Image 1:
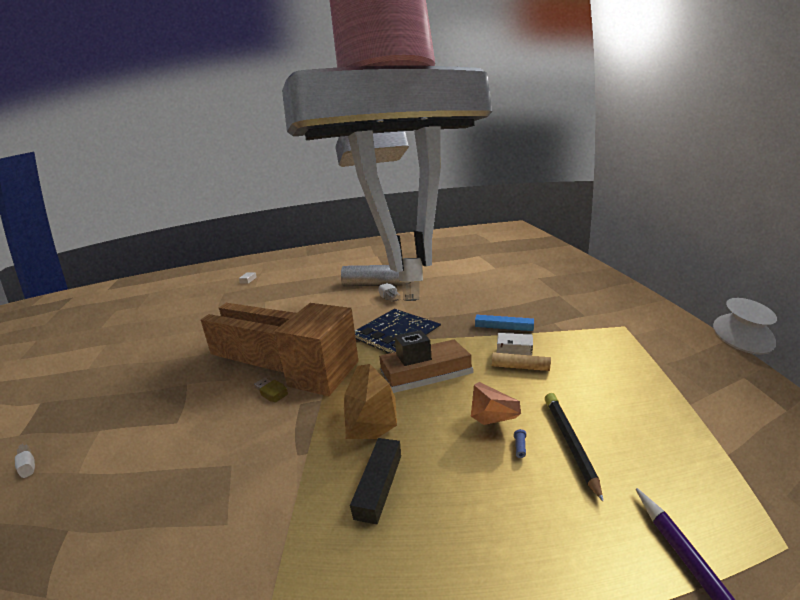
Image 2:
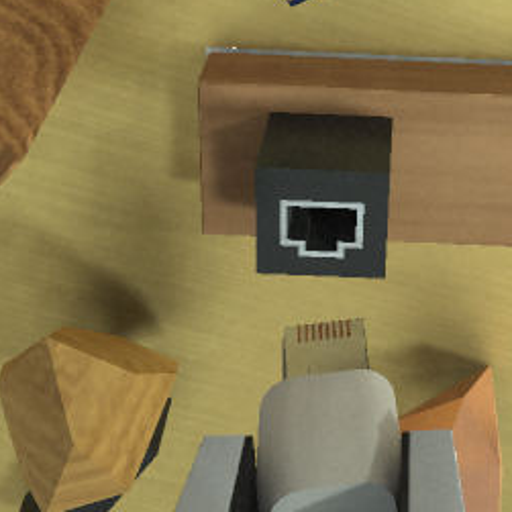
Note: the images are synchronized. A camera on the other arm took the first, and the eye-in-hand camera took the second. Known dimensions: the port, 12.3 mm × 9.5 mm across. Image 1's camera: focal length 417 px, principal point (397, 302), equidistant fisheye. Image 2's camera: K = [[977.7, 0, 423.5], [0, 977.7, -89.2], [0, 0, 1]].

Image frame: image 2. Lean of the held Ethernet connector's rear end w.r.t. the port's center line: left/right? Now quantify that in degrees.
Right, 6°

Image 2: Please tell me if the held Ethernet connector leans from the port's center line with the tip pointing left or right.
Left

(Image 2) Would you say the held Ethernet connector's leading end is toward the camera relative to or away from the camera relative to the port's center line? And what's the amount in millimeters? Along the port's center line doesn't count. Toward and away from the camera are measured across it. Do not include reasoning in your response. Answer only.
Toward, 3.8 mm

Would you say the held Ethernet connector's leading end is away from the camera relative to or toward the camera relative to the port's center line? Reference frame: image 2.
Toward

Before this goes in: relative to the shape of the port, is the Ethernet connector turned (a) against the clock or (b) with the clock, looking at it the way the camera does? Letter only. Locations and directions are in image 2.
a

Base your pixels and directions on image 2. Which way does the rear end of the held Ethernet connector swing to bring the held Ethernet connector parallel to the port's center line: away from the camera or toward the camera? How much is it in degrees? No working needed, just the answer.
Away, 8°

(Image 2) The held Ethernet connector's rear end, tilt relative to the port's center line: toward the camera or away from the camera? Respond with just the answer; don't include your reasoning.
Toward
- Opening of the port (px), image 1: (411, 337)
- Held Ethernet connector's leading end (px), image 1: (411, 299)
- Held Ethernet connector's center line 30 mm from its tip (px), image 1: (410, 261)
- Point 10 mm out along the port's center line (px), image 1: (410, 326)
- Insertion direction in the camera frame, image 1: [0.10, 0.94, 0.32]
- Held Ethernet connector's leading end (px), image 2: (324, 341)
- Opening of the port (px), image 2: (321, 224)
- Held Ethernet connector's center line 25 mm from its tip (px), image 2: (331, 475)
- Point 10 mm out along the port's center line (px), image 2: (316, 263)
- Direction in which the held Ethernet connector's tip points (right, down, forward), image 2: [-0.13, -0.23, 0.97]
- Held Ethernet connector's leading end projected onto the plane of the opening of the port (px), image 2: (340, 208)
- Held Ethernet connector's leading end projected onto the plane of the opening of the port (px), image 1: (414, 335)

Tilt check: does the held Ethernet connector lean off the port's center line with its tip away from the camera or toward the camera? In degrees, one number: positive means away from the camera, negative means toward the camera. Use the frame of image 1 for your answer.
-9
